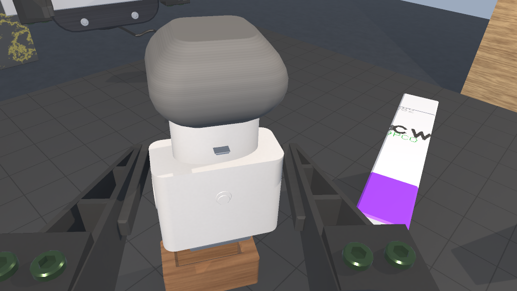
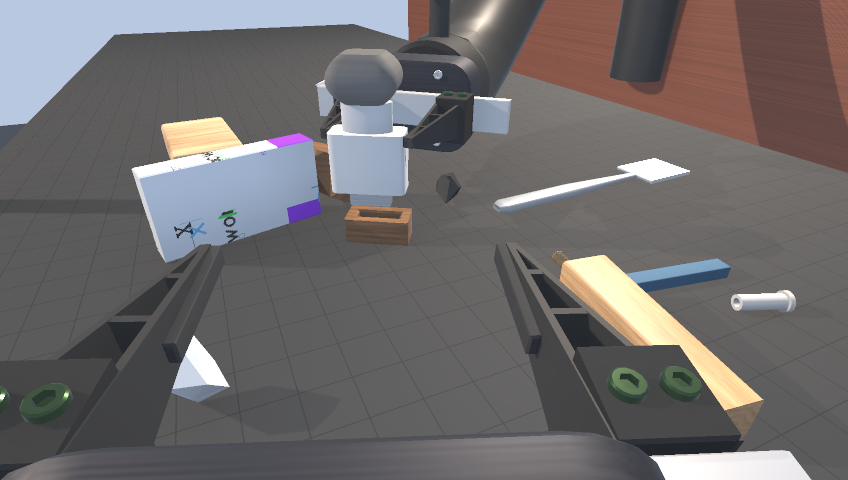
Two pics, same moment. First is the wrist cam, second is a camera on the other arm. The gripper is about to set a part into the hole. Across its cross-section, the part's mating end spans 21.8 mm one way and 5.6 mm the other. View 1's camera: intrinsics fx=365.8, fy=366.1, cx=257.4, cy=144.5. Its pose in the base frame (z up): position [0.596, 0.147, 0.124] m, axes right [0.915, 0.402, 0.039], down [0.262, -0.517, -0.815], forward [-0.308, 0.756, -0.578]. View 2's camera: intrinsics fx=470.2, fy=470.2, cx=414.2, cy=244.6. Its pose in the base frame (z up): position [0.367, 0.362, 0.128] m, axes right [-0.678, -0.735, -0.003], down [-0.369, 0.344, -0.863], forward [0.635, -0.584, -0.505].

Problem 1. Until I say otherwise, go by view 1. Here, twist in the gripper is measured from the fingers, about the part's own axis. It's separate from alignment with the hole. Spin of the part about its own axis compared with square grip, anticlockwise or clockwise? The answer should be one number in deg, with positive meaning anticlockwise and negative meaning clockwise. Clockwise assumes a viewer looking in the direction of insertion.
13
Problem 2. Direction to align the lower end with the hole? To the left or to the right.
Left
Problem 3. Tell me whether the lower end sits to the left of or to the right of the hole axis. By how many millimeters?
4 mm right
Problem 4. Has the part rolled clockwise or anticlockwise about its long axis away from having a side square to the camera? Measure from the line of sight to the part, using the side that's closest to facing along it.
Anticlockwise
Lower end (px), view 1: (219, 239)
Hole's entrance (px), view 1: (209, 250)
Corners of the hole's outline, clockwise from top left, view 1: (176, 249), (237, 236), (241, 250), (178, 264)
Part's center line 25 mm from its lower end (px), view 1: (217, 187)
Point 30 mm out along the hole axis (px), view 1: (205, 189)
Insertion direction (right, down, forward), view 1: [-0.04, 0.81, 0.58]
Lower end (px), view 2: (371, 204)
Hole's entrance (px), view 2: (378, 213)
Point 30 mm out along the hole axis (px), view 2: (376, 161)
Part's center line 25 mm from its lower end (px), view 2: (369, 159)
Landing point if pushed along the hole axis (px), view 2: (372, 213)
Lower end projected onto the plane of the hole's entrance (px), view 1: (219, 249)
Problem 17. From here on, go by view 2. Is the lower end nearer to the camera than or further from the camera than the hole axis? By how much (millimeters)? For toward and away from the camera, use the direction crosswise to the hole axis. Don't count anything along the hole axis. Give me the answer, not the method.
2 mm further
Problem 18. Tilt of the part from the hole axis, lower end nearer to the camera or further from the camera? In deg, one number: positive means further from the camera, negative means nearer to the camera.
0
